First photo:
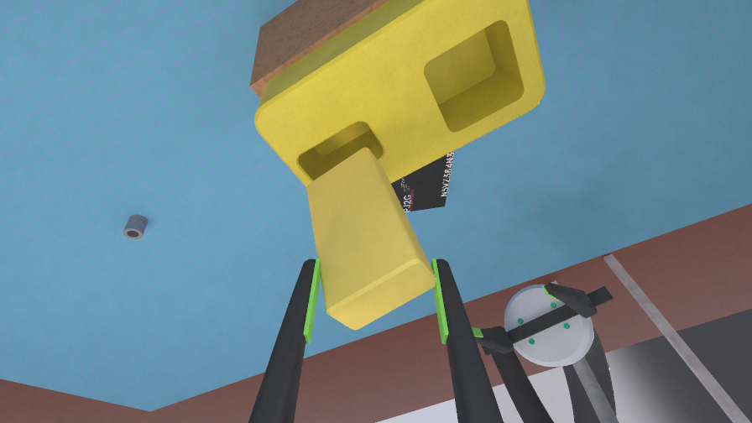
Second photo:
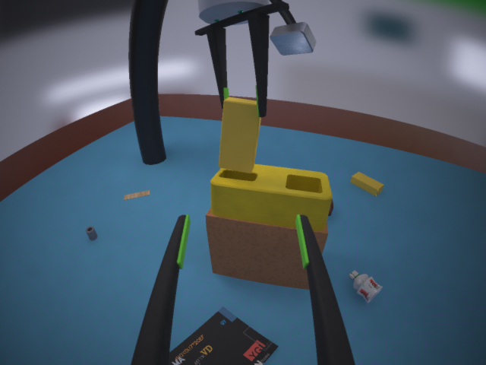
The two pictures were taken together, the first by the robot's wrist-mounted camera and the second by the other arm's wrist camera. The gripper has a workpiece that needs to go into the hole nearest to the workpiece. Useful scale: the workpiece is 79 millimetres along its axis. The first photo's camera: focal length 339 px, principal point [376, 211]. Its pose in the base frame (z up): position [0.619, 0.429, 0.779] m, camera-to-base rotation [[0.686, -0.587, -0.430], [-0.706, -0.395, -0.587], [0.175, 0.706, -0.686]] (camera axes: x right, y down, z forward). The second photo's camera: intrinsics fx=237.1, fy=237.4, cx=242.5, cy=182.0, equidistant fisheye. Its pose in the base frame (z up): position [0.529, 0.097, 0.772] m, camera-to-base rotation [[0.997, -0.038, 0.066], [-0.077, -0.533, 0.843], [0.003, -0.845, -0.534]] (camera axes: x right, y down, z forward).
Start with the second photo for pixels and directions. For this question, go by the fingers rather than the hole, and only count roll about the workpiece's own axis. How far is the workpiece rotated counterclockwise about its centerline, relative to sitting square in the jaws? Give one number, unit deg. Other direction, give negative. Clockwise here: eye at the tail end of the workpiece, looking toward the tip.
31
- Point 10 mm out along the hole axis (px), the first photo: [341, 166]
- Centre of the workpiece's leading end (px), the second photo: [236, 167]
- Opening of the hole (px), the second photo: [238, 174]
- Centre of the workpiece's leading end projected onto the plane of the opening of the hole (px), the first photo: [344, 166]
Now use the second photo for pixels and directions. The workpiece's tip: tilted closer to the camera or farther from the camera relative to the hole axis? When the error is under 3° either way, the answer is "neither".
Farther
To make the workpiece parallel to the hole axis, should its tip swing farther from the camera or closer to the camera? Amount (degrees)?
6° closer
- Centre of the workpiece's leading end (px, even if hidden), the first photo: [345, 178]
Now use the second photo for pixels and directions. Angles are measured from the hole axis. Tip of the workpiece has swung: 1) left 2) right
1
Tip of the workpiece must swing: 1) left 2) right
2
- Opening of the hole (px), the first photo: [341, 157]
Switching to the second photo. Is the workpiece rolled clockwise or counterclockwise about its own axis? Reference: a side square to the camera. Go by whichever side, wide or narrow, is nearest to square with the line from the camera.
Clockwise
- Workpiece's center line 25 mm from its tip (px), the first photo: [354, 207]
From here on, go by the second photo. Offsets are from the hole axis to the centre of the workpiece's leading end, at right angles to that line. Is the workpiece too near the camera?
Yes
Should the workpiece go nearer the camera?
No
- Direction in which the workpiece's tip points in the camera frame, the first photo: [-0.24, -0.63, 0.73]
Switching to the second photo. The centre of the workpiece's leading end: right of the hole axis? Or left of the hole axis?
Left
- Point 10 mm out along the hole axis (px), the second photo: [238, 167]
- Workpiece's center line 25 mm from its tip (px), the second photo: [238, 147]
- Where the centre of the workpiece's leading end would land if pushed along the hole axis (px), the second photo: [236, 176]
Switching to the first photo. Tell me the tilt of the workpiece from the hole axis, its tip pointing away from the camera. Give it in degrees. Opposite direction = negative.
-1
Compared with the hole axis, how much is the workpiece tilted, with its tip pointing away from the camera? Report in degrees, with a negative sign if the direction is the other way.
-1
